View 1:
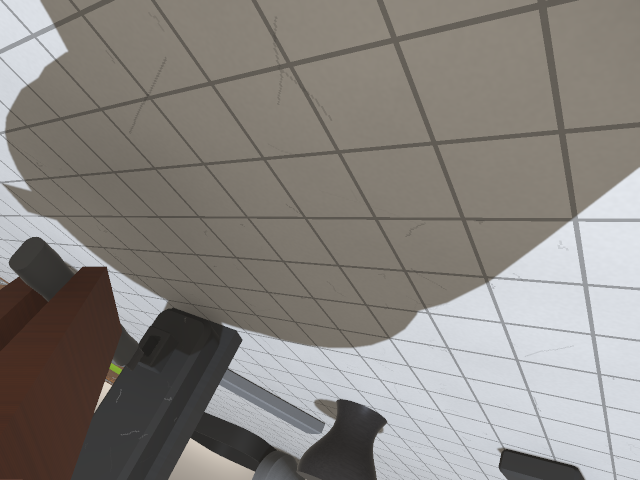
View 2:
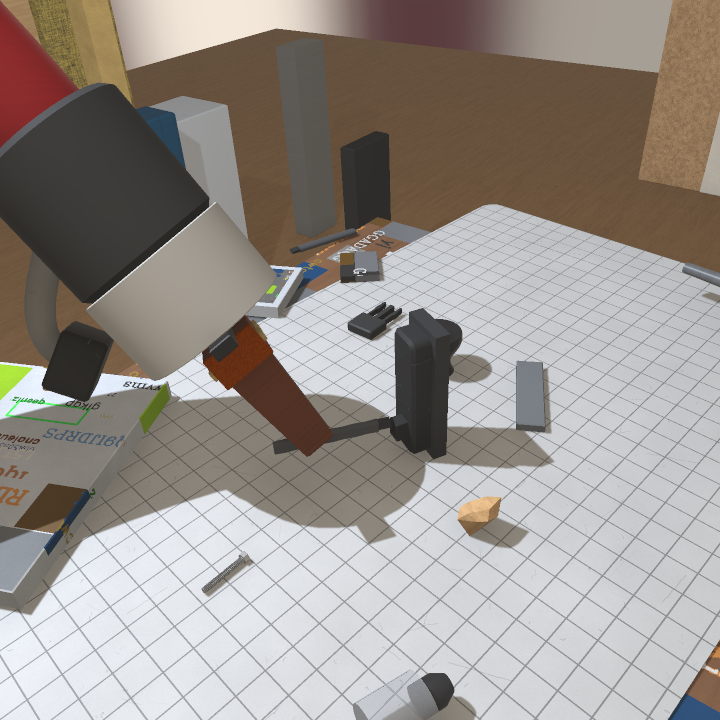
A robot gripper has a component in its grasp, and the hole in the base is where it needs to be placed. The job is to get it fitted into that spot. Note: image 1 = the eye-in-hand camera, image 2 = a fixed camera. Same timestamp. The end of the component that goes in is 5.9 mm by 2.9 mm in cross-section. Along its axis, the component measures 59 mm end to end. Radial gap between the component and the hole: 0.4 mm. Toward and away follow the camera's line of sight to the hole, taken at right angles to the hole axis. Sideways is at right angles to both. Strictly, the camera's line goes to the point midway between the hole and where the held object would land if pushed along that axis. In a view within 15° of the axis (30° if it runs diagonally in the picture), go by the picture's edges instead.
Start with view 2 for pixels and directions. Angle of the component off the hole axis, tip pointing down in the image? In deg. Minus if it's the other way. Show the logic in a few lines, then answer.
Tip at (389, 422)
50 mm back along its center line: (292, 444)
If it were straight, that would be at (296, 454)
The difference has a component of 11.4 px up in the image
At about 2.07 px/mm, that's 11.4 / 2.07 = 5.5 mm
Its back end leans asin(5.5 / 50) = 6° that way, so its tip points down in the image
=> 6
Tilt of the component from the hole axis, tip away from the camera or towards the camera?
towards
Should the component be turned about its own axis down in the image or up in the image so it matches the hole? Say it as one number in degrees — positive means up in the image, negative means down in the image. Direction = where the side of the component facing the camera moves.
0
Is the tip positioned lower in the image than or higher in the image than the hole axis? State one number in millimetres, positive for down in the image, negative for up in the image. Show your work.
Tip at (389, 422), hole at (393, 429)
Gap along the axis ≈ 1.9 mm
Pushed straight in, it lands at (393, 421)
Its miss has a component of 8.1 px up in the image
Scale that way ≈ 1.99 px/mm
Offset = 8.1 / 1.99 = 4.1 mm
=> -4.1
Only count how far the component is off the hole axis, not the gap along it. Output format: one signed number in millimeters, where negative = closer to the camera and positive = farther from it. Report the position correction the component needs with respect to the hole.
4.4
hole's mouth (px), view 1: (150, 344)
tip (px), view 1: (134, 360)
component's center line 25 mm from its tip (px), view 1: (100, 326)
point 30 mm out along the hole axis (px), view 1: (97, 294)
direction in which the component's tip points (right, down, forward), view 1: [0.00, 0.53, 0.85]
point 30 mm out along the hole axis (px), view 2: (339, 448)
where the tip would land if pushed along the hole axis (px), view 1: (137, 362)
